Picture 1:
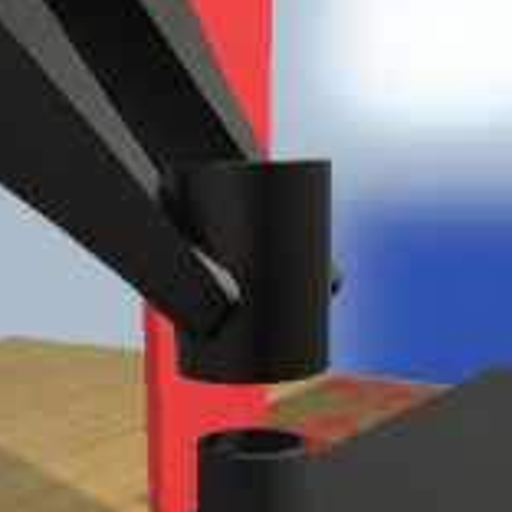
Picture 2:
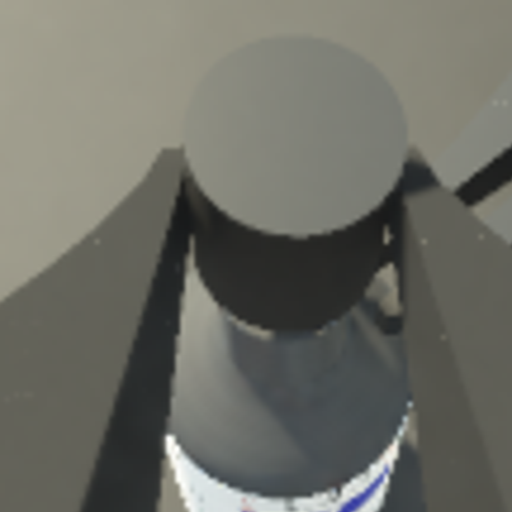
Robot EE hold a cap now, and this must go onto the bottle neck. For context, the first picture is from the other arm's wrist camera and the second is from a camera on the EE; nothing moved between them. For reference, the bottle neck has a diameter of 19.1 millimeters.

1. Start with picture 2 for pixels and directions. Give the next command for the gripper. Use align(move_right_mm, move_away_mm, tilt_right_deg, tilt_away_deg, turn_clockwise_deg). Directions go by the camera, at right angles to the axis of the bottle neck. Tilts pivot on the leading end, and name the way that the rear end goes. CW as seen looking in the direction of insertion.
align(-0.2, 0.2, -2, 1, 0)
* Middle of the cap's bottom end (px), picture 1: [252, 368]
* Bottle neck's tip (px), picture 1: [254, 440]
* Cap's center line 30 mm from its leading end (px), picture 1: [248, 167]
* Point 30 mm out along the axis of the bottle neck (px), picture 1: [255, 250]
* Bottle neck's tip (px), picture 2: [284, 277]
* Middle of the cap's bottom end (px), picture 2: [286, 243]
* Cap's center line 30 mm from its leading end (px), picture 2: [295, 134]
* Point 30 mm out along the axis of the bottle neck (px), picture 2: [284, 178]
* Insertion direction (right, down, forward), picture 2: [0.01, 0.47, 0.88]
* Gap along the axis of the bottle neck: 12.0 mm
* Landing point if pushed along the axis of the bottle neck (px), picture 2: [285, 278]
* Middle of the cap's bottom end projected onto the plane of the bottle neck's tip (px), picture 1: [252, 441]
